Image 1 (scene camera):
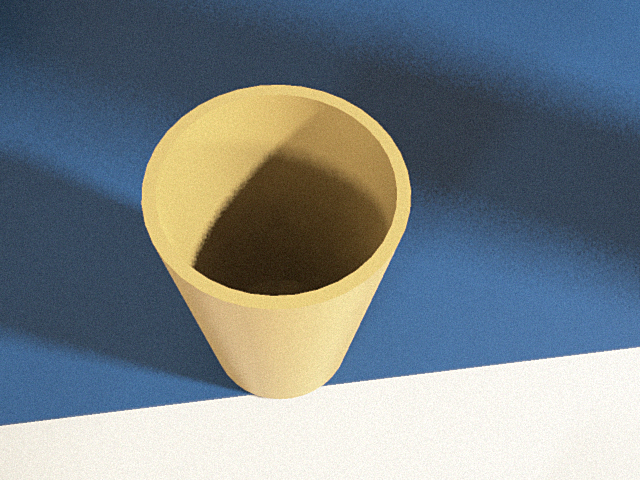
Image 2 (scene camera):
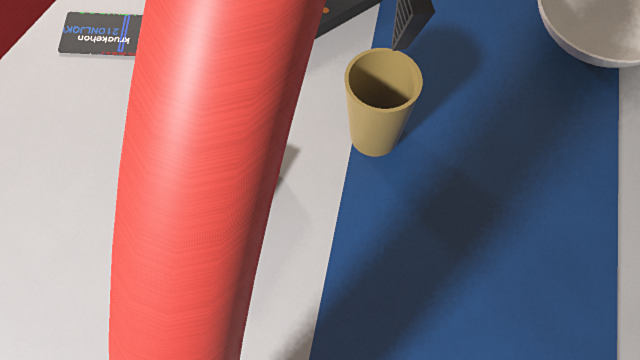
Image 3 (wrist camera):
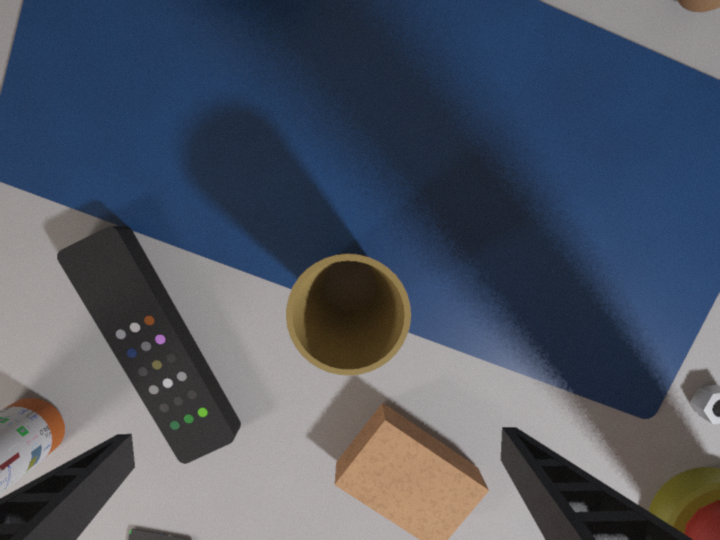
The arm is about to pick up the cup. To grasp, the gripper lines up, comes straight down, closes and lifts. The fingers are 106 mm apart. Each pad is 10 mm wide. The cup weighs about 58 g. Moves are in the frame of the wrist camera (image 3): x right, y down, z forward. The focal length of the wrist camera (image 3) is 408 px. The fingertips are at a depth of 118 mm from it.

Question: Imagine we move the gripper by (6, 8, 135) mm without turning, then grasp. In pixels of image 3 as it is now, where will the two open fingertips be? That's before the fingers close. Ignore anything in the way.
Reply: (264, 367) and (436, 364)

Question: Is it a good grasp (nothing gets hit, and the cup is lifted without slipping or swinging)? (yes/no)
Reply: no

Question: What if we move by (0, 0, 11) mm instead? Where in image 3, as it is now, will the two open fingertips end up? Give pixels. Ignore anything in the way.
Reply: (153, 436) and (489, 430)

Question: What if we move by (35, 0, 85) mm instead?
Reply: (298, 374) and (512, 371)

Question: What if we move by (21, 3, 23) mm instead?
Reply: (231, 430) and (539, 424)

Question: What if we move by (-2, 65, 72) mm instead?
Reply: (215, 522) and (443, 517)

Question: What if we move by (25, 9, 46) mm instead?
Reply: (259, 420) and (522, 416)

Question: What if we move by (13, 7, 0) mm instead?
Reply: (177, 473) and (544, 466)

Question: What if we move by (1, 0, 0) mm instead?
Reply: (138, 450) and (506, 444)

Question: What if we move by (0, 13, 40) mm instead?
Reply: (190, 437) and (465, 433)
